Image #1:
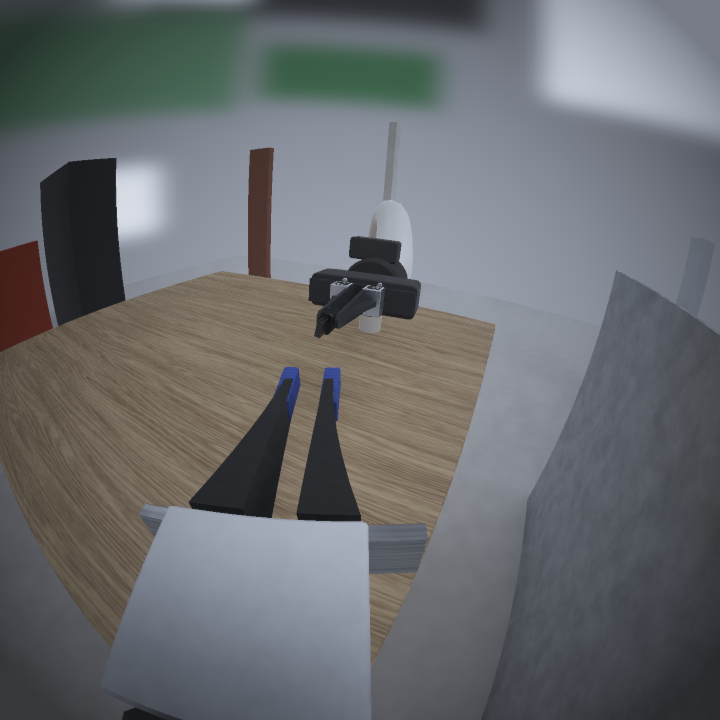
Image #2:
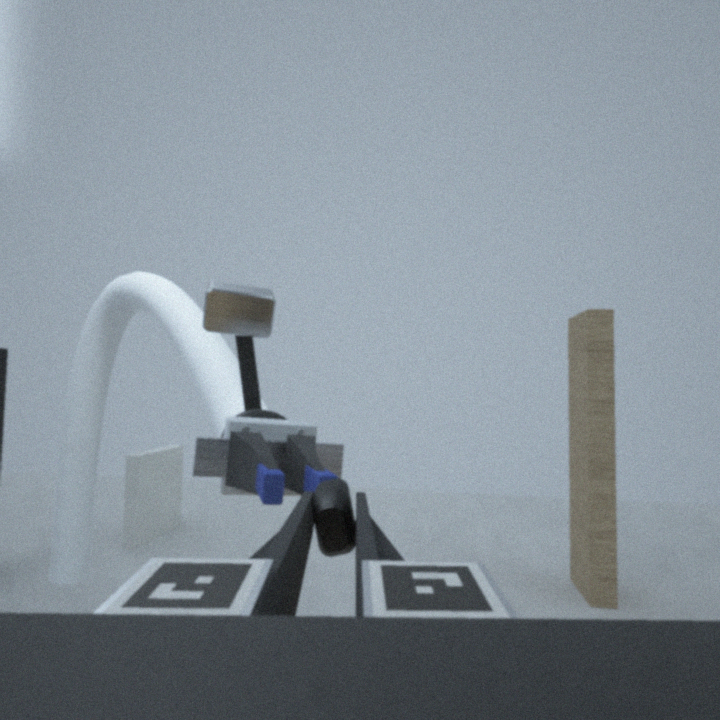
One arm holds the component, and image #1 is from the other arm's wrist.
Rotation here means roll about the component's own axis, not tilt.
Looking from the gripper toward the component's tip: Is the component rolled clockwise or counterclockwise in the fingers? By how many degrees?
12° counterclockwise
